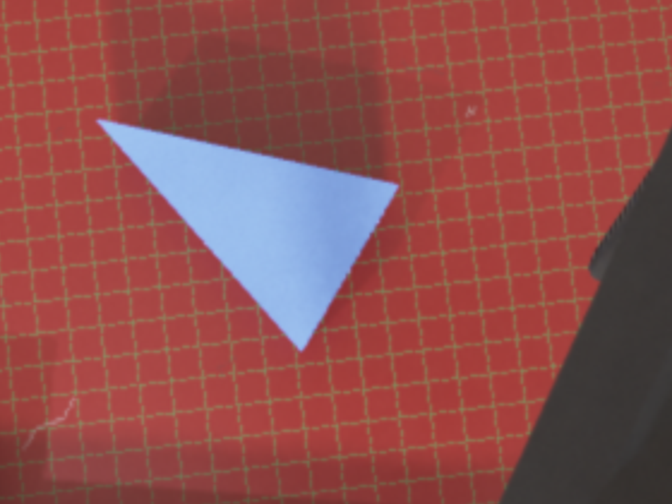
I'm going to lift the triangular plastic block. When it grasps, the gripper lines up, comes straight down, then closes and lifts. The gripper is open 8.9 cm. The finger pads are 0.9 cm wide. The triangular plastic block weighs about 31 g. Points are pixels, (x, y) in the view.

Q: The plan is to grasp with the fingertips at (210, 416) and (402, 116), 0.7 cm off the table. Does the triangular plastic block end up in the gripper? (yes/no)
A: yes
